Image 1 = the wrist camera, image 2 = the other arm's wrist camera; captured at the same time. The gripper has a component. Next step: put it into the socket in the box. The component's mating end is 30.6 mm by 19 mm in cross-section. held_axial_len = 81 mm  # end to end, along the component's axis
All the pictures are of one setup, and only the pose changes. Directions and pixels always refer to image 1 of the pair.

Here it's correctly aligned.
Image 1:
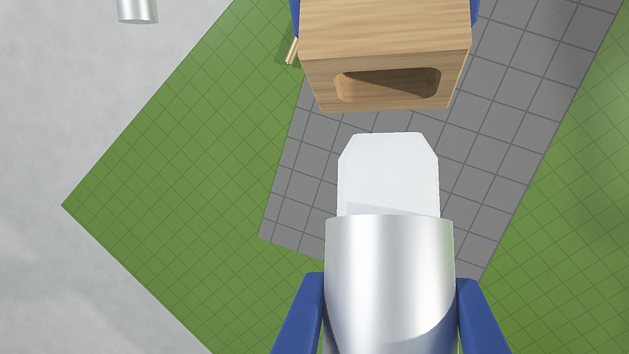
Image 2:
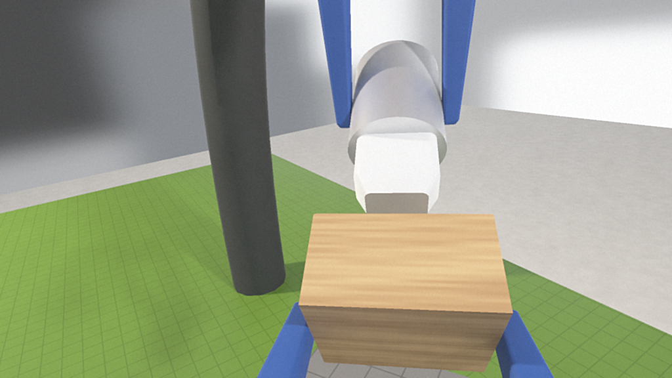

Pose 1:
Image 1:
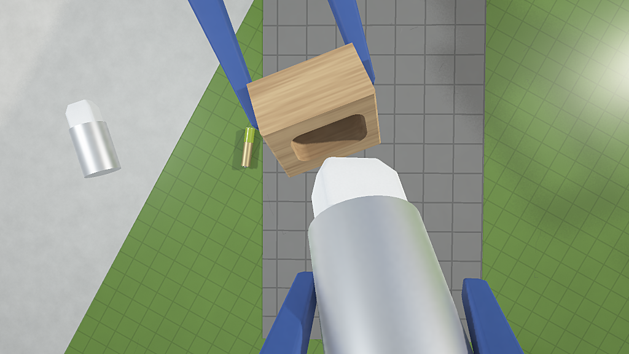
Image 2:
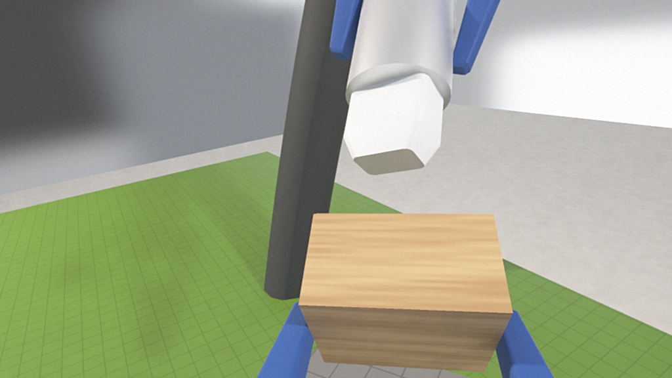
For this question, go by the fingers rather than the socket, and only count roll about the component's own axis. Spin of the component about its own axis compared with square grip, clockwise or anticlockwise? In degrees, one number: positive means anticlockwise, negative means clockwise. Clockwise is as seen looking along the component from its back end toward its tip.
-18
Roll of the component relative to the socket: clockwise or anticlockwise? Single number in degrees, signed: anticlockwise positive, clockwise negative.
-25
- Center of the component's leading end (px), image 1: [349, 170]
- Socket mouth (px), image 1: [330, 139]
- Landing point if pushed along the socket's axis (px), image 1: [329, 119]
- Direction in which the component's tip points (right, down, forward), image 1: [-0.12, -0.74, 0.67]

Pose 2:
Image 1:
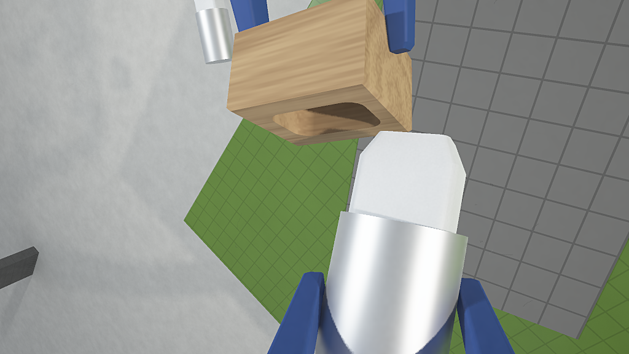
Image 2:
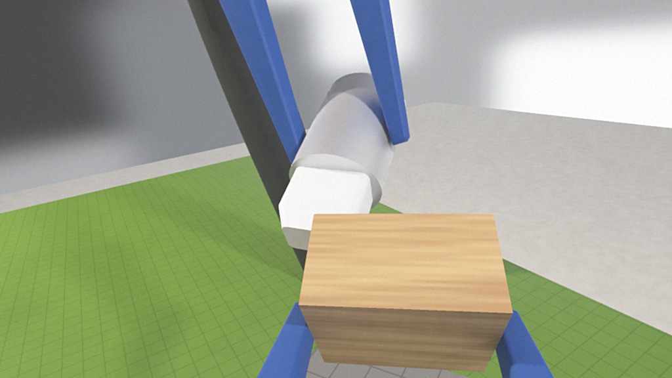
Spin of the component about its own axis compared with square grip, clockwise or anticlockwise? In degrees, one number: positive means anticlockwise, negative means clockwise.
19
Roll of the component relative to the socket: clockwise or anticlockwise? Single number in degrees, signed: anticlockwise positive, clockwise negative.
-2
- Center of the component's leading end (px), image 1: [417, 139]
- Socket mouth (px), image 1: [325, 121]
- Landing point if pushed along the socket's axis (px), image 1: [416, 115]
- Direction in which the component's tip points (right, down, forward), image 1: [0.21, -0.97, 0.11]

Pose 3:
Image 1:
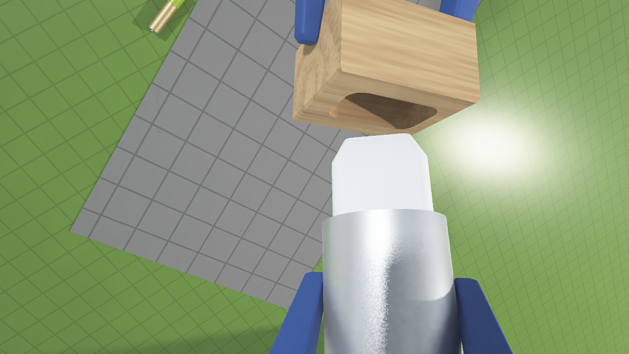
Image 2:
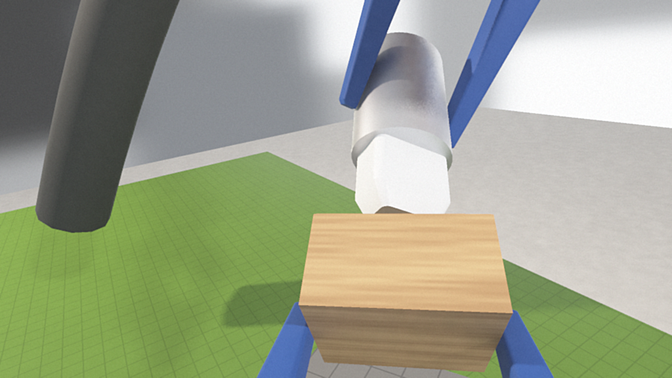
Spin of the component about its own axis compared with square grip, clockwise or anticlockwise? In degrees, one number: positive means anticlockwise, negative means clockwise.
0
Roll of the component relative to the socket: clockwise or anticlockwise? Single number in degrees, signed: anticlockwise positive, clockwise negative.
32
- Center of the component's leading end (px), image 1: [377, 143]
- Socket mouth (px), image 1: [382, 113]
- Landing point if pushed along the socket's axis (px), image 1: [377, 111]
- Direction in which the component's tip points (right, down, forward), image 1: [-0.01, -0.95, 0.32]

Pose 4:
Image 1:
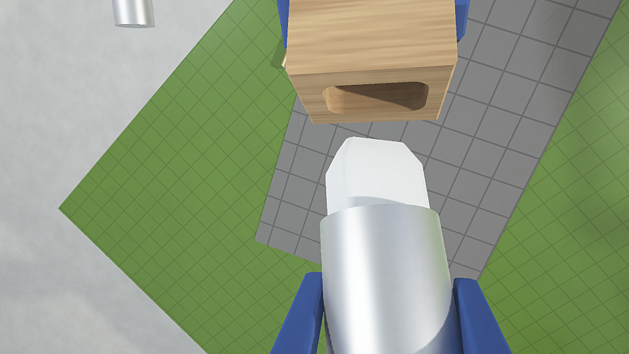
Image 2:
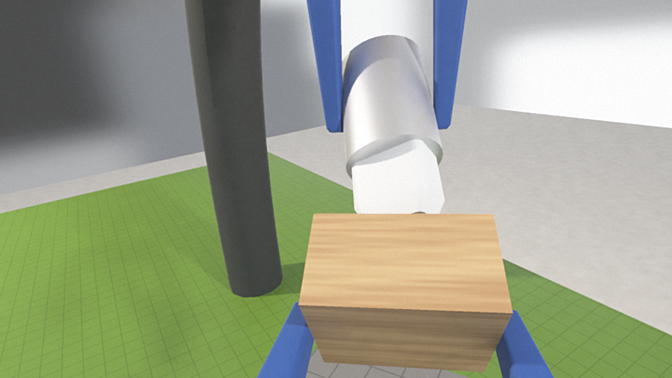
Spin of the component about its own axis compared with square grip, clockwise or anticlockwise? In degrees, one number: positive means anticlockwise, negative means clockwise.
-26
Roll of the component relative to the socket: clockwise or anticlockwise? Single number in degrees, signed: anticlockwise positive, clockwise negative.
-27
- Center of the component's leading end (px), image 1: [370, 149]
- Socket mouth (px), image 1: [375, 99]
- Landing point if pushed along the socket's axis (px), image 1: [370, 108]
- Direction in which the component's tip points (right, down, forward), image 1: [-0.04, -0.91, 0.42]

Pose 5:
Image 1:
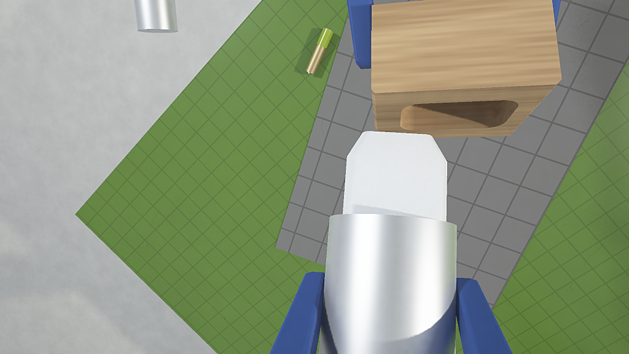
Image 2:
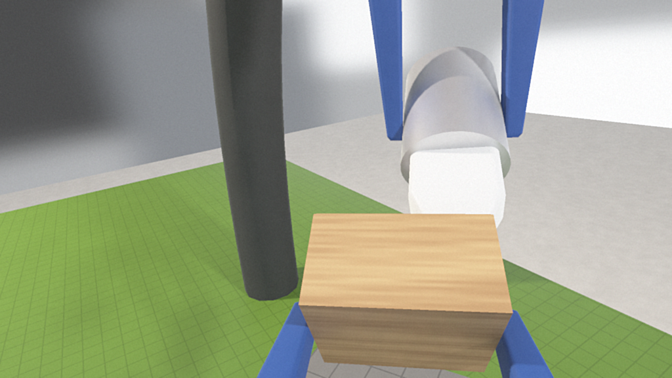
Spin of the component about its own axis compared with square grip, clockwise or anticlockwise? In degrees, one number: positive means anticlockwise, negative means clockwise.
-6
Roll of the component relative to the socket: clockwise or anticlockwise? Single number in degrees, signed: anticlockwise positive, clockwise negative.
-6
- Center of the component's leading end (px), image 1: [395, 139]
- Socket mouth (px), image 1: [454, 116]
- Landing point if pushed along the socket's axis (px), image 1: [394, 116]
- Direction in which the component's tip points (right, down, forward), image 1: [0.09, -0.97, 0.21]
